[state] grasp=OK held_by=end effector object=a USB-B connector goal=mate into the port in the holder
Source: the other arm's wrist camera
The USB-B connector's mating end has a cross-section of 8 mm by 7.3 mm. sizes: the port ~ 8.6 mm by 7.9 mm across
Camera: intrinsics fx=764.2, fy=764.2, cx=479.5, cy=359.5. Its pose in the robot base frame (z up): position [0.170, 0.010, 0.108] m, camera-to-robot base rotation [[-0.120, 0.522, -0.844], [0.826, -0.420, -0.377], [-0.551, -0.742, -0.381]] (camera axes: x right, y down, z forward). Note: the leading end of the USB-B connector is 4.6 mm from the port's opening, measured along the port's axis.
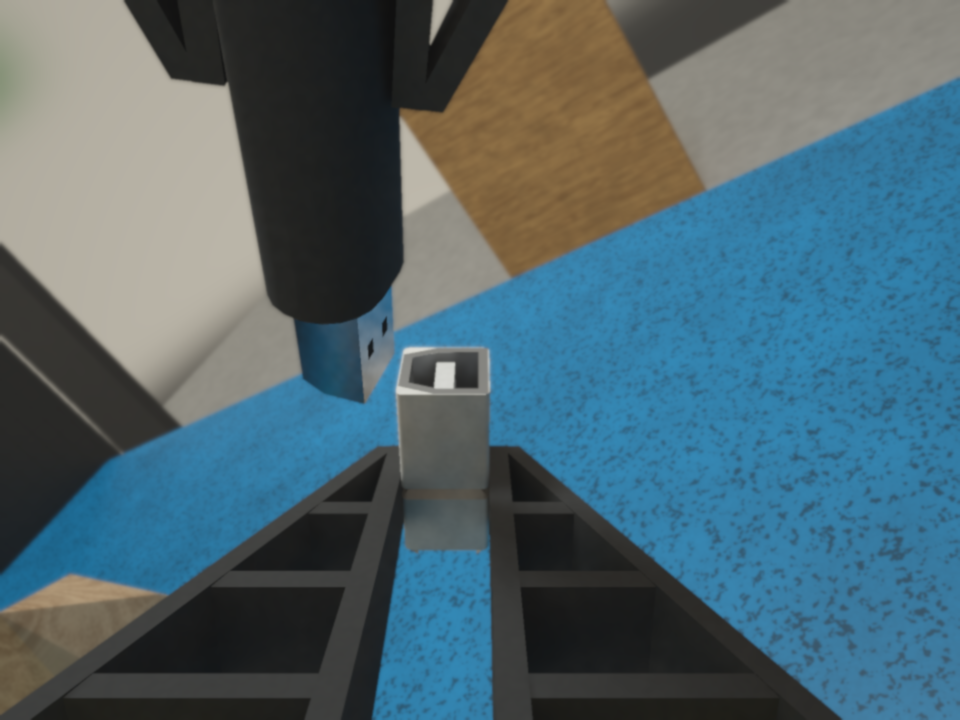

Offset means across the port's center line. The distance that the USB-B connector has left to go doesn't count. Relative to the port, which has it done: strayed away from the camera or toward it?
toward
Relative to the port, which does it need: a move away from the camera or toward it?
away
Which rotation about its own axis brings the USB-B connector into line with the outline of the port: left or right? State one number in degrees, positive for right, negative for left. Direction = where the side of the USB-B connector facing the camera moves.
17
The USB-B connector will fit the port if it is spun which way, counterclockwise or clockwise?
counterclockwise
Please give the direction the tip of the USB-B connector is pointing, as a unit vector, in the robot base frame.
[-0.18, -0.60, -0.78]
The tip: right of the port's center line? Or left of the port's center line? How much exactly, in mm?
10.6 mm left
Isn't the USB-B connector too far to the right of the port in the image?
No
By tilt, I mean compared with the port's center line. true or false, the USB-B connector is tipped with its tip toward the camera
false
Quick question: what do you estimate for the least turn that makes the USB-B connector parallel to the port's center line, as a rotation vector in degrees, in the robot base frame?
[4, -11, 8]
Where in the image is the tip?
[347, 371]
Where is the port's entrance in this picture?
[444, 369]
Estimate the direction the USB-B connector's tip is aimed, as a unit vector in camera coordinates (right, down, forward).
[-0.04, 0.73, 0.68]
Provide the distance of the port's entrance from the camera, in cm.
8.9 cm
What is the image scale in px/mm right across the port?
8.6
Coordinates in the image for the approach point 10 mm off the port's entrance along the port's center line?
[442, 290]
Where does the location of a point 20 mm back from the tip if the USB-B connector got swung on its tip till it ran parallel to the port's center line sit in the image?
[329, 179]
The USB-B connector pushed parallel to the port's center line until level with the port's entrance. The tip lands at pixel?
[351, 409]
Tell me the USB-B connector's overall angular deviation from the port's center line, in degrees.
14
